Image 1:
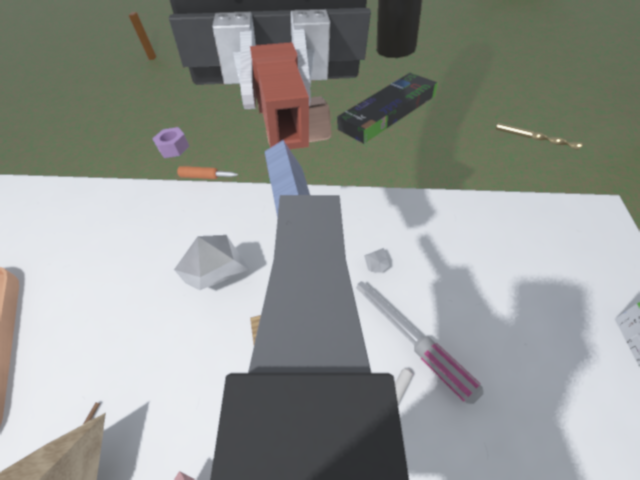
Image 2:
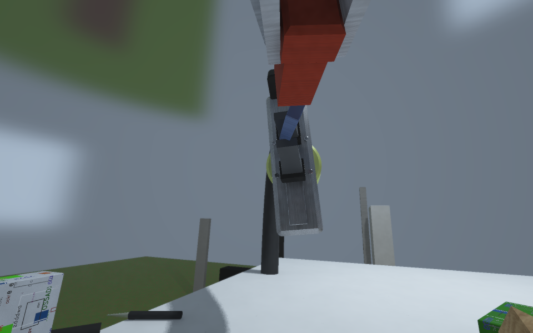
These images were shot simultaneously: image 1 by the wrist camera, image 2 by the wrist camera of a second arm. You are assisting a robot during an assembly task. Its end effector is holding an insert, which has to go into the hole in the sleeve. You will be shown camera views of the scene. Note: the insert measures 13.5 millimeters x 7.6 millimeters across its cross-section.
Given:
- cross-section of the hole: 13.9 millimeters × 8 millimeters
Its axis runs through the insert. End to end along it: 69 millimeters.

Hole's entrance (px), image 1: (288, 126)
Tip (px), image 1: (283, 159)
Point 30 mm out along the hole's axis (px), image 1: (303, 178)
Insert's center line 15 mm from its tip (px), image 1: (290, 184)
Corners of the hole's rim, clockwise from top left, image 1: (277, 110), (298, 108), (299, 140), (279, 142)
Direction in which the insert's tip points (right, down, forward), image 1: [-0.19, -0.71, 0.68]
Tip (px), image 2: (296, 107)
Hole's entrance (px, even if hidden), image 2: (291, 86)
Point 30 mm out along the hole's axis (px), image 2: (285, 115)
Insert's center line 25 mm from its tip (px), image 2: (290, 123)
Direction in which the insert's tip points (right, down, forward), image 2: [0.04, -0.17, -0.98]
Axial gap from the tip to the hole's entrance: 15.4 mm
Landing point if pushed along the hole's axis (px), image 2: (301, 90)
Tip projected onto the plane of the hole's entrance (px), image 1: (277, 134)

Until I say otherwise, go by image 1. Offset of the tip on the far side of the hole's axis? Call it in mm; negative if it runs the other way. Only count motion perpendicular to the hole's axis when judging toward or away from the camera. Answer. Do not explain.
+2.2

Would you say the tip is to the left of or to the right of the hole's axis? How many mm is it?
4.9 mm left

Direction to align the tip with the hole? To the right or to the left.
Right

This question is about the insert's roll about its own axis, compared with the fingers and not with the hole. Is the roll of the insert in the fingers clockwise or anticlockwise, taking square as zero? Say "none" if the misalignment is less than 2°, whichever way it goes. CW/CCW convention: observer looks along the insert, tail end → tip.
Anticlockwise

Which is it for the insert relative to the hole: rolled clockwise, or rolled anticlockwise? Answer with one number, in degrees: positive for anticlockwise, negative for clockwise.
+27

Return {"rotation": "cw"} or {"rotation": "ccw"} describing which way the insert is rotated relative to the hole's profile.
{"rotation": "ccw"}

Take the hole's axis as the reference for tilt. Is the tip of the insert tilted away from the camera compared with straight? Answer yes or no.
yes

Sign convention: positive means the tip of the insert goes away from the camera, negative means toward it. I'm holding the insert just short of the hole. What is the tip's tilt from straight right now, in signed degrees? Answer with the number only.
6

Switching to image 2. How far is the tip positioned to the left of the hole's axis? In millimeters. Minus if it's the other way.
-5.2

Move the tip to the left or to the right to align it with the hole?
Left
